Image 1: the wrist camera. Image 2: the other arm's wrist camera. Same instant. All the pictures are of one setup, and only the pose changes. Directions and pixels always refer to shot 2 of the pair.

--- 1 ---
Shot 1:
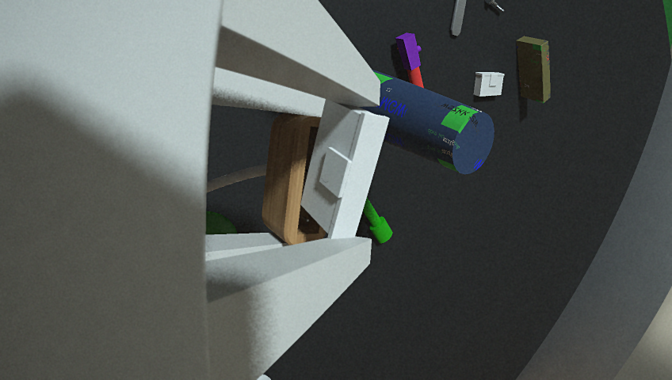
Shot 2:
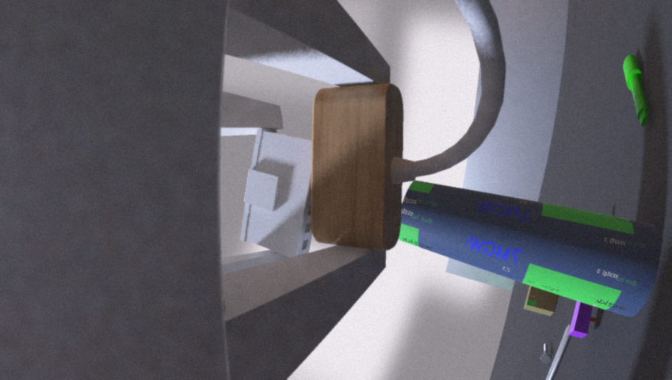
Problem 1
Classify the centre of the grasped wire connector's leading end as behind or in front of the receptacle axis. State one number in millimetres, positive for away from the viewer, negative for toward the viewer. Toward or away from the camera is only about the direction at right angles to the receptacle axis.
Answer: 0
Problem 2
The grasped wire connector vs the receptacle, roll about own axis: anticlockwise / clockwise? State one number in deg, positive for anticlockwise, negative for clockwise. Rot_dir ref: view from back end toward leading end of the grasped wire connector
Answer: -0.4

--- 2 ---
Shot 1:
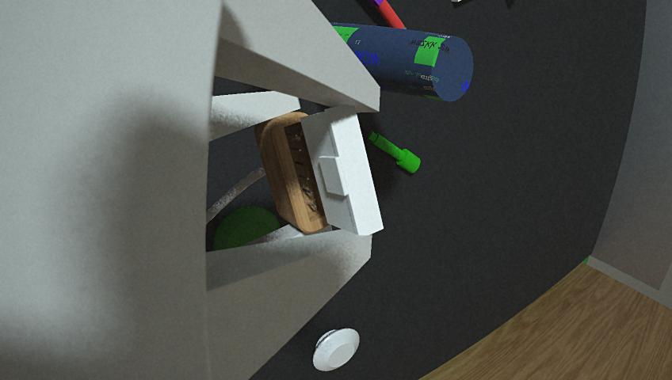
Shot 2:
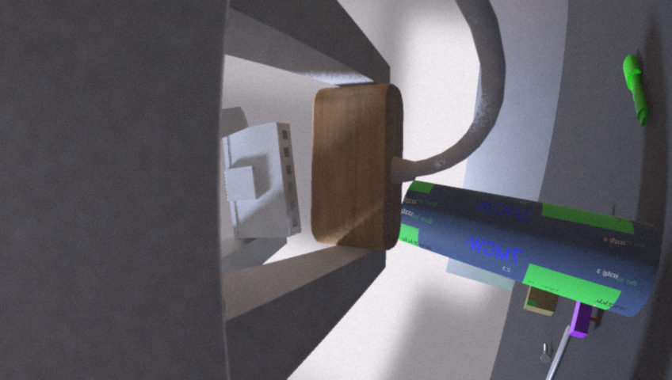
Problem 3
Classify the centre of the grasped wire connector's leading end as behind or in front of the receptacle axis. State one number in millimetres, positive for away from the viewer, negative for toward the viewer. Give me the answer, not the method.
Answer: 1
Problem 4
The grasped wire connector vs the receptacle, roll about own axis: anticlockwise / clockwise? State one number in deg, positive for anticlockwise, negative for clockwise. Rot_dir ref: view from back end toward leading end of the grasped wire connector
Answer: -2.7

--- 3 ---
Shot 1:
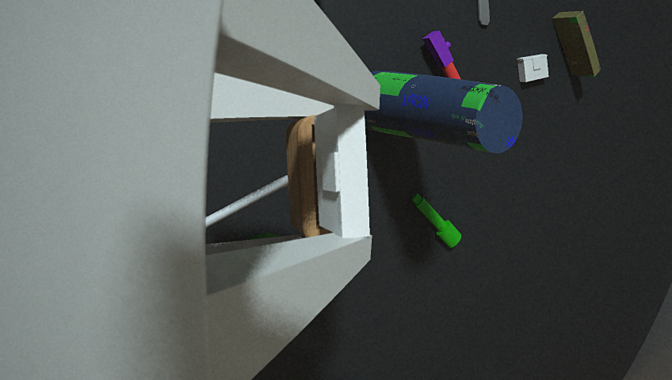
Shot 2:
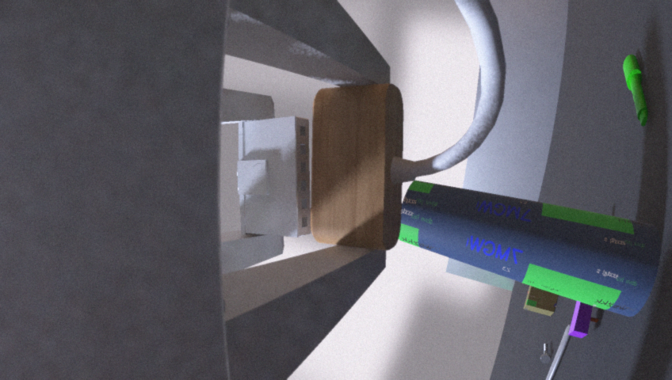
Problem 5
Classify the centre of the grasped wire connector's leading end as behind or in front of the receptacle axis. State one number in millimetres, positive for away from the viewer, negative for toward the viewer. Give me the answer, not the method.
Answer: -1
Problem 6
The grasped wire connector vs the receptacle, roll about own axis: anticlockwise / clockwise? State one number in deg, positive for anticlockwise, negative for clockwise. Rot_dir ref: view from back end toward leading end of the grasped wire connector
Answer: -0.4

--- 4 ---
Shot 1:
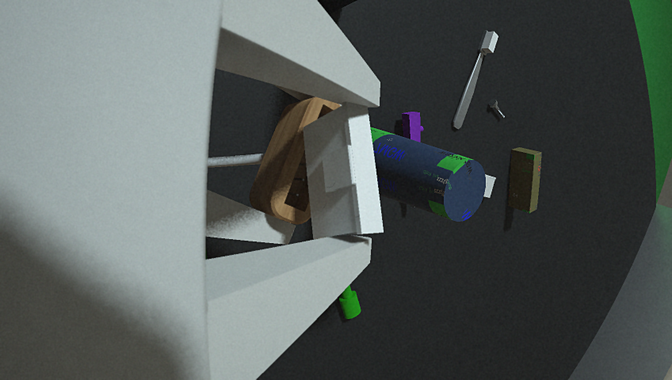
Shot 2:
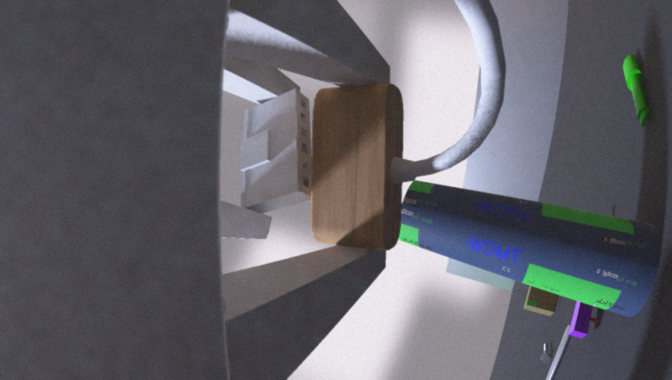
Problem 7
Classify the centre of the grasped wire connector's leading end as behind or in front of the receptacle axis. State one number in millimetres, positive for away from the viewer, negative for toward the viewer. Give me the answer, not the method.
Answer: 1
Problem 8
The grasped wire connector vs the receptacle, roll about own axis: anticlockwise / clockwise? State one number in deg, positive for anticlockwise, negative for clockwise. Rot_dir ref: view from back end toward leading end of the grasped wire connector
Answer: 20.4
